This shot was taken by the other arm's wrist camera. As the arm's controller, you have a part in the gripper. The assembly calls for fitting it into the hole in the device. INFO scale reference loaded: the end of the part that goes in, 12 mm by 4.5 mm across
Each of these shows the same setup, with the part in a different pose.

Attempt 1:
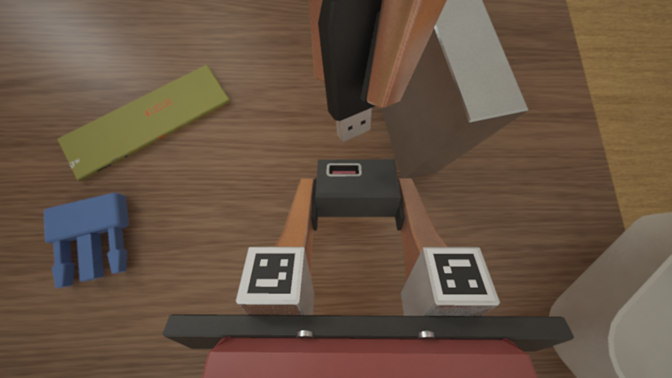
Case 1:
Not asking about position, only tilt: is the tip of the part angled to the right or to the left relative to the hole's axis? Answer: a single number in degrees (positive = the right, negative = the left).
+3
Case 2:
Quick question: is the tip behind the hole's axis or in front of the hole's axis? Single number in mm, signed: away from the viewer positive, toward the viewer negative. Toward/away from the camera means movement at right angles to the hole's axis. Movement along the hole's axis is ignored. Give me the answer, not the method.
+3.9
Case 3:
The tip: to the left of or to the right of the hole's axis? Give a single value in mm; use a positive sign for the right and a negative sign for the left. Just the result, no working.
+3.4
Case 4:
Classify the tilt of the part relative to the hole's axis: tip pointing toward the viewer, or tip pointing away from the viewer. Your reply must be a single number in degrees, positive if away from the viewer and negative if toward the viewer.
+5
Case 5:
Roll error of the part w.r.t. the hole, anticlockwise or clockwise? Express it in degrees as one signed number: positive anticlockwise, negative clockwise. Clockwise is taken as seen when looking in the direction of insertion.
+28
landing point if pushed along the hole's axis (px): (352, 162)
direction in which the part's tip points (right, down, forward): [0.06, 0.53, 0.85]

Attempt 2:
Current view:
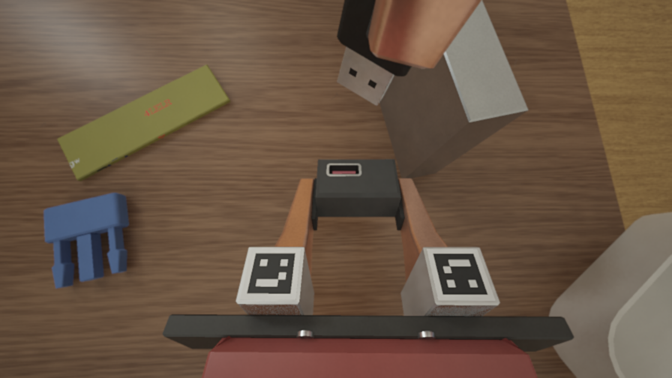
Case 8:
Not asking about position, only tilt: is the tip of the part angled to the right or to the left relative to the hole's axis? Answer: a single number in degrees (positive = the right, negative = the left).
-12
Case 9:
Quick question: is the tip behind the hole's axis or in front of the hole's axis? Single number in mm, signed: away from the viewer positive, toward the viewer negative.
-11.5
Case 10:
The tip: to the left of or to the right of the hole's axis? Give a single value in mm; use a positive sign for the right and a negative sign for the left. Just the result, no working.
+4.3
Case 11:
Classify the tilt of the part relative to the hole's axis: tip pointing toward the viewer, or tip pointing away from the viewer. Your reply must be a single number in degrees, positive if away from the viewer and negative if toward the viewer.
+15
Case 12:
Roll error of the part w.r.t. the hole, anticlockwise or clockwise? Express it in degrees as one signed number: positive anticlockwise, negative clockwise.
-28
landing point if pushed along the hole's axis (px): (353, 192)
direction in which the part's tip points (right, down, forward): [-0.18, 0.35, 0.92]

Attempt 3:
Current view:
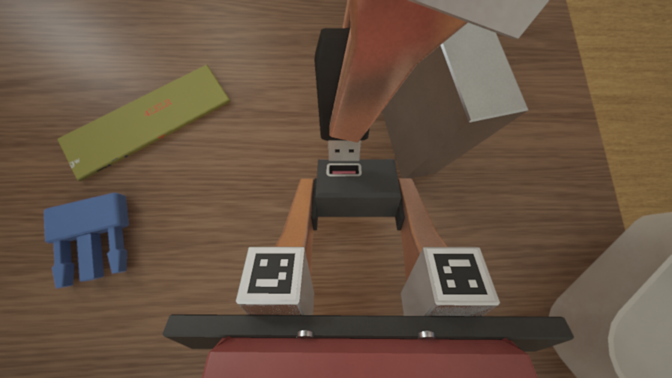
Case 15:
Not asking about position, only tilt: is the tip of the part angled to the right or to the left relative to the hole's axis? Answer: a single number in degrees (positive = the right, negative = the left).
0
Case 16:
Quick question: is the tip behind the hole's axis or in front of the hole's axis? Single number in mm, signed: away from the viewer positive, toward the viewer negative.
0.0
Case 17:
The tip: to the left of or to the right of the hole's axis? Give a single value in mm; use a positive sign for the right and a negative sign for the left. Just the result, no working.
0.0
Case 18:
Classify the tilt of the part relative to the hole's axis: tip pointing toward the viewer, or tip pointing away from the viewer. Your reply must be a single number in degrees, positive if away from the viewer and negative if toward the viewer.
0
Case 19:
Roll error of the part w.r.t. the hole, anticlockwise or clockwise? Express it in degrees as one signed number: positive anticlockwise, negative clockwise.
0
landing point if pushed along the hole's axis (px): (343, 169)
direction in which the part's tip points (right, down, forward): [0.01, 0.59, 0.81]

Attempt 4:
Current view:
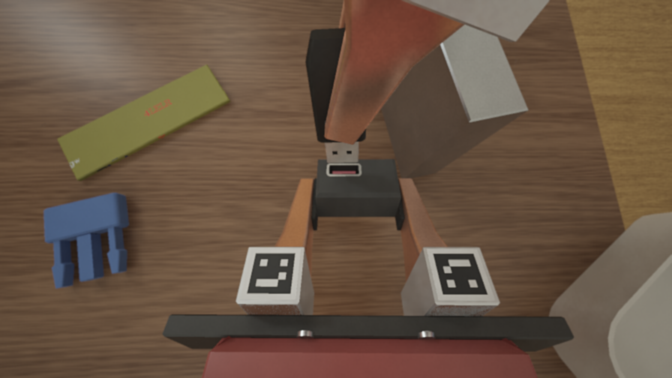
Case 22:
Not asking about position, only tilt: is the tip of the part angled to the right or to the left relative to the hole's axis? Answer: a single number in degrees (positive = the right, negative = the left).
+2
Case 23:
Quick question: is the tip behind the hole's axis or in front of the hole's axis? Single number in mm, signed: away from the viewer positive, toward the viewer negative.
-1.4
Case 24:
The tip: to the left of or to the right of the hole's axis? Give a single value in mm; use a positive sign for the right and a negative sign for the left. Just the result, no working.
-0.6
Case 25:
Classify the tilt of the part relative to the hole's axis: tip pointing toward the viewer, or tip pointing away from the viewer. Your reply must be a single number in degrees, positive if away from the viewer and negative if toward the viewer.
0
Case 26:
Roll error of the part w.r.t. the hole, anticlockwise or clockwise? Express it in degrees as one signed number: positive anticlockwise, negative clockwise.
0
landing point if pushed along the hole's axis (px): (342, 172)
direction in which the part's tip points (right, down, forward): [0.06, 0.59, 0.80]

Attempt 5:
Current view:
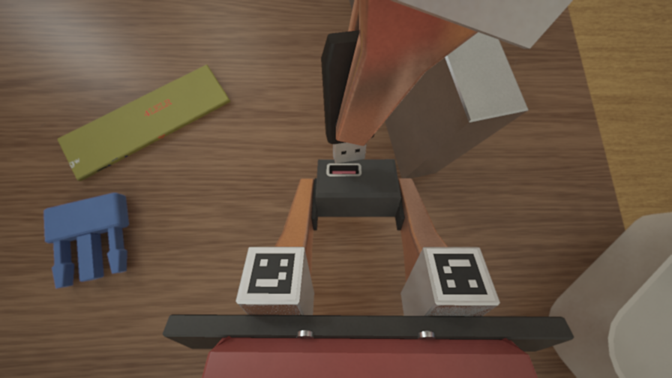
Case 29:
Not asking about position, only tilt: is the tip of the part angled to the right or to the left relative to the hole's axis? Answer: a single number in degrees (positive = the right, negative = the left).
0
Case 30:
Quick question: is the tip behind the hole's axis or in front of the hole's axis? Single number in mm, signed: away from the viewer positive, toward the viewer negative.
+0.3
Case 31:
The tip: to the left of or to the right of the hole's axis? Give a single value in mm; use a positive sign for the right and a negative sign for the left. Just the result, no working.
+1.9
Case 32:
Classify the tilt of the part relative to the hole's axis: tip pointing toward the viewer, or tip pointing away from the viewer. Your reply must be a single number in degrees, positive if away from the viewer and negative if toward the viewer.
+1
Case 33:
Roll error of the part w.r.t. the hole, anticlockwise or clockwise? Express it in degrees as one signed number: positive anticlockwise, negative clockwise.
+12
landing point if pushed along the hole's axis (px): (348, 169)
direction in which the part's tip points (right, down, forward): [0.01, 0.57, 0.82]

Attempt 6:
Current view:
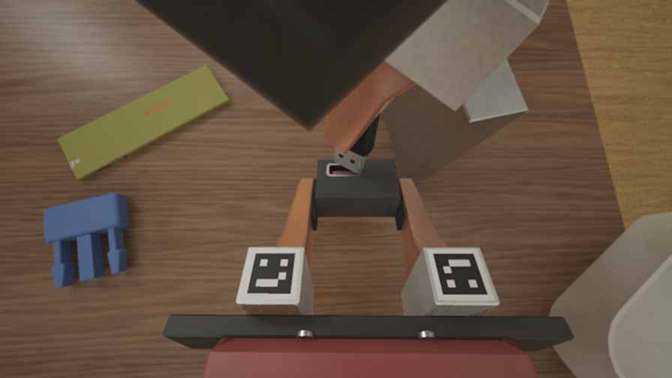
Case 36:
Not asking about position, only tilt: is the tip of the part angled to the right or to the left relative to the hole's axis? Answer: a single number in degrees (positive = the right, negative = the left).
-2
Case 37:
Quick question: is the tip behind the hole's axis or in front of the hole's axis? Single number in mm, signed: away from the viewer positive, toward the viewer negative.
+1.3
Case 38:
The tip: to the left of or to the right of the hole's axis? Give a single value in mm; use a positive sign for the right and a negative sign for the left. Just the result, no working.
+2.0
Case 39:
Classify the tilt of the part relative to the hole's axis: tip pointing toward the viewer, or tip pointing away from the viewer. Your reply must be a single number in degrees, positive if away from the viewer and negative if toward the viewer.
0
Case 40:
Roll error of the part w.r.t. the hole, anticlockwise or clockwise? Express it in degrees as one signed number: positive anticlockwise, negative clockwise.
-32
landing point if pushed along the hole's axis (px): (348, 167)
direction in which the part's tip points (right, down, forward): [-0.02, 0.59, 0.81]
